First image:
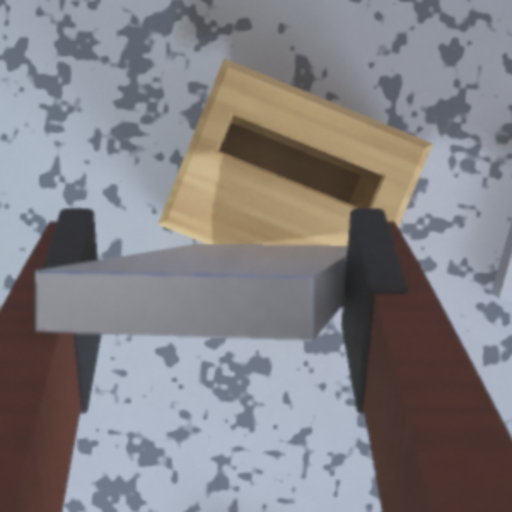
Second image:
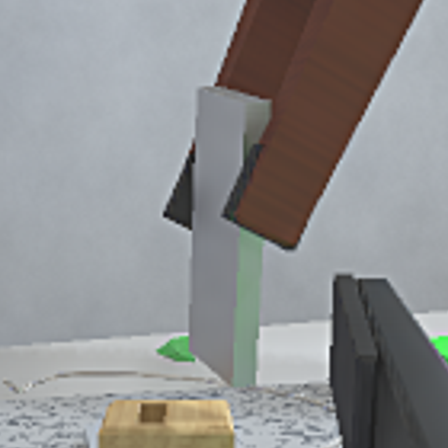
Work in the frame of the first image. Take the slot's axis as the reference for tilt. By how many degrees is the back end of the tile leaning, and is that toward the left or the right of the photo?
12°, toward the left.

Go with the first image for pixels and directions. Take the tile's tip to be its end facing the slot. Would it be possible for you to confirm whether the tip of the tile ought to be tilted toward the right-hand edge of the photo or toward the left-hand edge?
It ought to be tilted toward the left-hand edge.

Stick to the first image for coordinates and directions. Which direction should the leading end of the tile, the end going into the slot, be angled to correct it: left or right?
left

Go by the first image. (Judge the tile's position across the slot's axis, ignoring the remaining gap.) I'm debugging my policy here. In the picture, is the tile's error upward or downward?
Downward

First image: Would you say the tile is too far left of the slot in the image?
Yes

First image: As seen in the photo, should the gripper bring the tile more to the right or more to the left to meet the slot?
It should bring it more to the right.

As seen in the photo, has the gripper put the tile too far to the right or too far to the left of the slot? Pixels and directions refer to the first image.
It has put it too far to the left.

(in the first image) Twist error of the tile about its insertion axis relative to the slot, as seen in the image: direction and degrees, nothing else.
counterclockwise 22°

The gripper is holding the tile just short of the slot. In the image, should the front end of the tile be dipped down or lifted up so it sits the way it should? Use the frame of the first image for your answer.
up
